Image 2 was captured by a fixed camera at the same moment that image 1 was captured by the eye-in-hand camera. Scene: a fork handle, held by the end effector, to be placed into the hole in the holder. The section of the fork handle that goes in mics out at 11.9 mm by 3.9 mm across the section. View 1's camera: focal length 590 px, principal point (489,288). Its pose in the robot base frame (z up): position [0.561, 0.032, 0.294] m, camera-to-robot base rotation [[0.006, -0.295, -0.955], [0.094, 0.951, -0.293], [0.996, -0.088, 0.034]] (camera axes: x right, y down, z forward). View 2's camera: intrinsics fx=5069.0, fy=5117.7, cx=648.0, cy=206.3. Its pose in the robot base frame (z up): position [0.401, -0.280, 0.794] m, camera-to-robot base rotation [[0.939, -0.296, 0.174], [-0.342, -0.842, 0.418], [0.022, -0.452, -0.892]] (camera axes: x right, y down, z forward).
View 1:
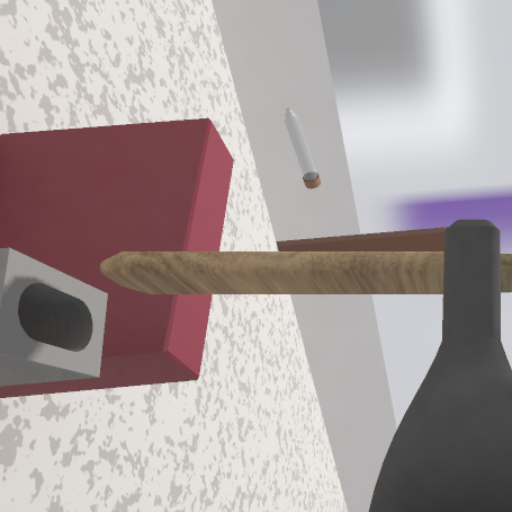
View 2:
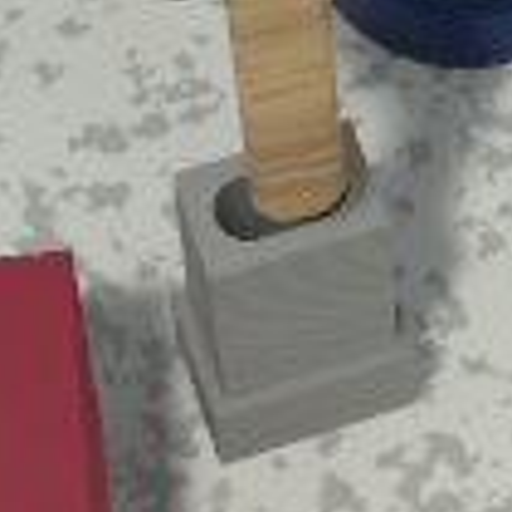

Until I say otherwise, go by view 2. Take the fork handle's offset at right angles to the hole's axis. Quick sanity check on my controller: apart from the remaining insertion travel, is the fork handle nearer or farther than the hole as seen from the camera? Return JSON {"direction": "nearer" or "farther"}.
{"direction": "nearer"}
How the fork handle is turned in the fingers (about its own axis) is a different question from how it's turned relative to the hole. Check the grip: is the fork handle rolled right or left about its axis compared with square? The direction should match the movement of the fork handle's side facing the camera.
Left
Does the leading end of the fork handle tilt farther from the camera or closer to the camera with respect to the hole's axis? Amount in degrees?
Closer, 5°
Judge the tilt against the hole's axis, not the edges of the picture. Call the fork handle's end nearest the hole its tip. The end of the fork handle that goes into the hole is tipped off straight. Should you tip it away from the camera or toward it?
away
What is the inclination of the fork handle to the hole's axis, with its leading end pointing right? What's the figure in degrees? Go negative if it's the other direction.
+1
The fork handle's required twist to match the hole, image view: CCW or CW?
CCW
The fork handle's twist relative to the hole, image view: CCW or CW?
CW
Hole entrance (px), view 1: (58,318)
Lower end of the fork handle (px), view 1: (113,273)
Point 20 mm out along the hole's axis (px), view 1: (183,307)
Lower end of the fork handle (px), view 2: (300,209)
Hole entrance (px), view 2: (280,198)
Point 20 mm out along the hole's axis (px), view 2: (273,122)
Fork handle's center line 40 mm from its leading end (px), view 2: (279,25)
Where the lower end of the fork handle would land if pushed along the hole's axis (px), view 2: (303,240)
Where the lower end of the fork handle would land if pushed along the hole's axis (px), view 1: (59,278)
